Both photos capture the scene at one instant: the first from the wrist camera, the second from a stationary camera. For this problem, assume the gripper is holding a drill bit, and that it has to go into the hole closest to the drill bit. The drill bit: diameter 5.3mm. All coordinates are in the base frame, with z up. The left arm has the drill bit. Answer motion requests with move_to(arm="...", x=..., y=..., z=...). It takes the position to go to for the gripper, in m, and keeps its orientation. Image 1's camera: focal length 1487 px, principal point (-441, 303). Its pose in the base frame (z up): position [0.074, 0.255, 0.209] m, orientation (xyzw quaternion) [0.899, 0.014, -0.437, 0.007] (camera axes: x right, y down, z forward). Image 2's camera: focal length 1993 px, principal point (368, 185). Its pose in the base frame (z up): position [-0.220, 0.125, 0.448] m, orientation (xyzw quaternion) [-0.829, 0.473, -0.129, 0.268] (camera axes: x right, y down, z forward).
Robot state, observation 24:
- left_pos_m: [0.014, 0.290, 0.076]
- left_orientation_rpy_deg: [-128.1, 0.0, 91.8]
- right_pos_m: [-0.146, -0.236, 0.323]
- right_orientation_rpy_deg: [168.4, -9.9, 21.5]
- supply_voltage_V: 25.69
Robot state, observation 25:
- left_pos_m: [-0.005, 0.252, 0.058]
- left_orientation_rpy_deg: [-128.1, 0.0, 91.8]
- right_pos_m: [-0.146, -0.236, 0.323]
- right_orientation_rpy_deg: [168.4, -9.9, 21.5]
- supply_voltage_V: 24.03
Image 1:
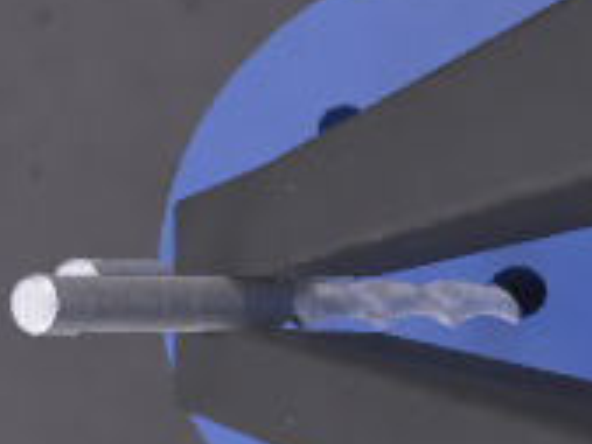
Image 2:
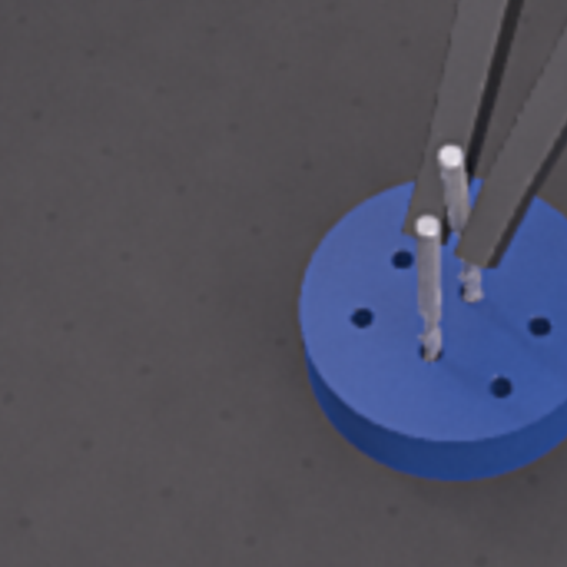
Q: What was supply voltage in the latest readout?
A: 24.03 V
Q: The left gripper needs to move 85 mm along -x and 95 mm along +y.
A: move_to(arm="left", x=-0.090, y=0.347, z=0.058)
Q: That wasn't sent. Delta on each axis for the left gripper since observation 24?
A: [-0.019, -0.038, -0.018]
